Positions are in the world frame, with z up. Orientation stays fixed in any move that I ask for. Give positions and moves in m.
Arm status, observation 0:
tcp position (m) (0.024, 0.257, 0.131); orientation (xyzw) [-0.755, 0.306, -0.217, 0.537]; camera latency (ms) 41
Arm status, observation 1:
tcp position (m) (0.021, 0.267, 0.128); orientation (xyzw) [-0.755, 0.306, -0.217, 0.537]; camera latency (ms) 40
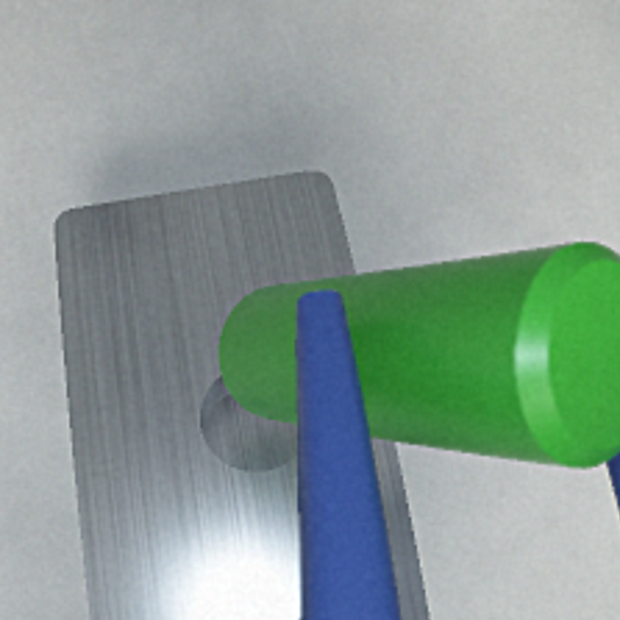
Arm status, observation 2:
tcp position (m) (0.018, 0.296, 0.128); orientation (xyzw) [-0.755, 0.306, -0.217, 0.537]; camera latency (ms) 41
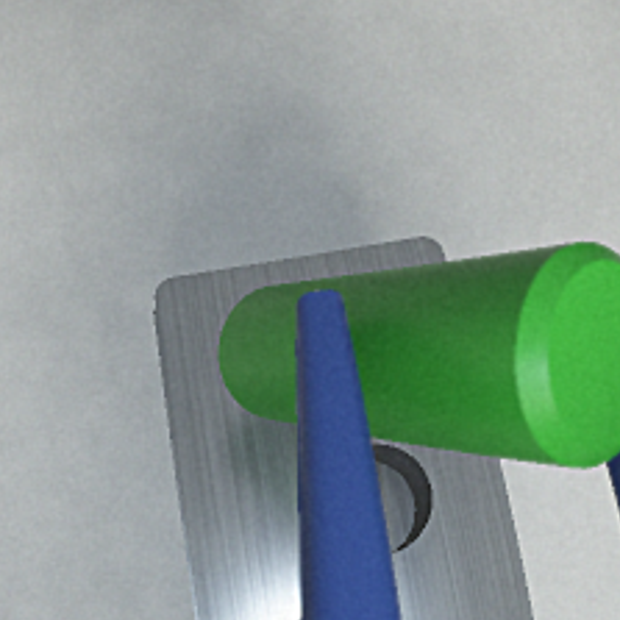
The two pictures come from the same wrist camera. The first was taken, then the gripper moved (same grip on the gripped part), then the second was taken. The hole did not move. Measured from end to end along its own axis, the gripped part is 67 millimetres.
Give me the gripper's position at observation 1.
(0.021, 0.267, 0.128)
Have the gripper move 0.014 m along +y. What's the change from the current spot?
(0.000, 0.014, 0.000)
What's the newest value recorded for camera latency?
41 ms
